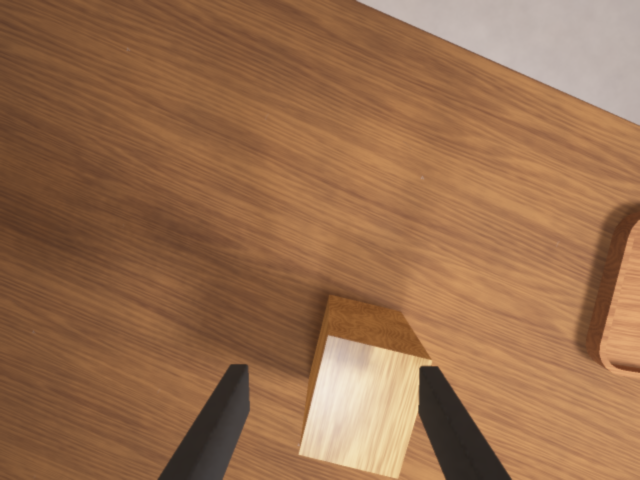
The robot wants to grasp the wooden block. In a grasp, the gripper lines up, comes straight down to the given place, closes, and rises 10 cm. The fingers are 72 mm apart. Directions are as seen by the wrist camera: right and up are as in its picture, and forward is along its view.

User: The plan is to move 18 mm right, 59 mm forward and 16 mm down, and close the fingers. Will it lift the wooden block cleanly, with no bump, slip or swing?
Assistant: Yes.

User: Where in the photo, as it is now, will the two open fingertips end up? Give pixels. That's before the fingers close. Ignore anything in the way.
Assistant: (300, 369) and (418, 370)

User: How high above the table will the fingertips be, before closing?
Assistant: 33 mm

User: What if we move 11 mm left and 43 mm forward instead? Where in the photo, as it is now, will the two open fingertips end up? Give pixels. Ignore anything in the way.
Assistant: (247, 352) and (375, 353)

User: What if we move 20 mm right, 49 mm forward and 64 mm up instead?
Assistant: (302, 240) and (427, 239)
